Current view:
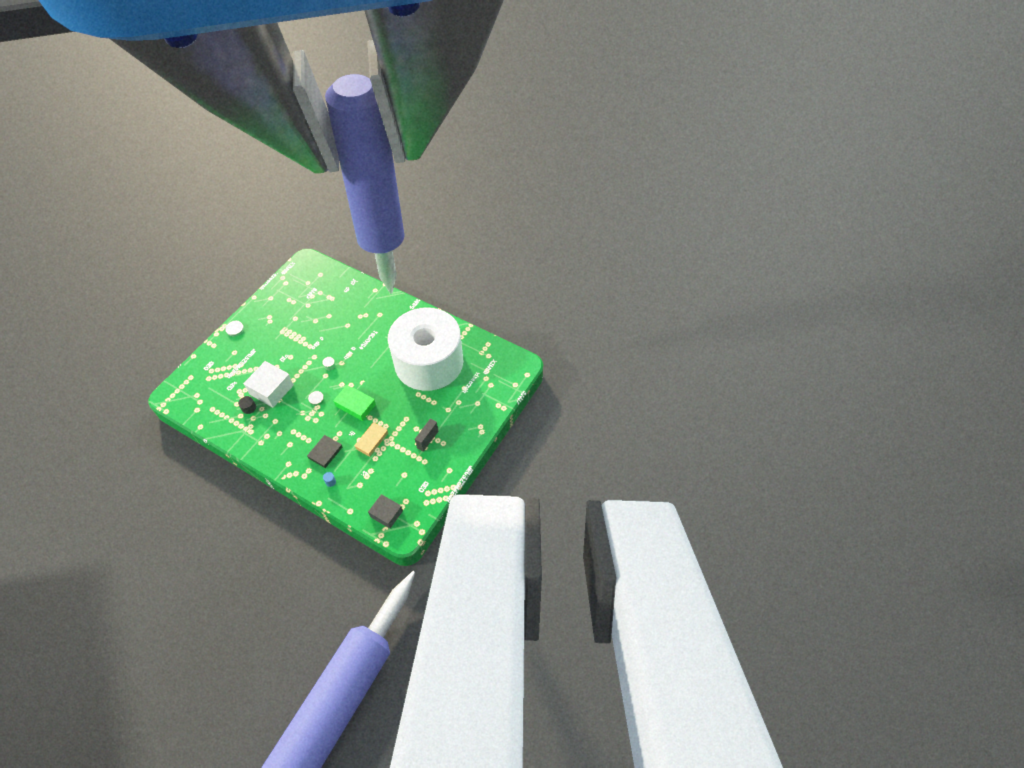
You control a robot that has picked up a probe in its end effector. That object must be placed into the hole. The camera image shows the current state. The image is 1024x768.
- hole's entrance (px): (424, 335)
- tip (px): (391, 293)
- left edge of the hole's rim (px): (412, 337)
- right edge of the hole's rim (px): (435, 333)
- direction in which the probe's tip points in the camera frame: [-0.01, 0.58, 0.81]
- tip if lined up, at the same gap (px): (414, 283)
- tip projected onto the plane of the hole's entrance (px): (403, 344)

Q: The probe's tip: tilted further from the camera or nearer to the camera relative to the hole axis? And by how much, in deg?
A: 2 deg nearer

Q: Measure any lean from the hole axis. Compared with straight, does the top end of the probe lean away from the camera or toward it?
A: away

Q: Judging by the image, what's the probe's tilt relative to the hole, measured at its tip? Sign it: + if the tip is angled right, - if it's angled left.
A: -2°

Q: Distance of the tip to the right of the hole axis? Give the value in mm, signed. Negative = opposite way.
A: -6.9

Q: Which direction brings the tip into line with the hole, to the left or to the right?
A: right
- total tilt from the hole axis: 2 deg
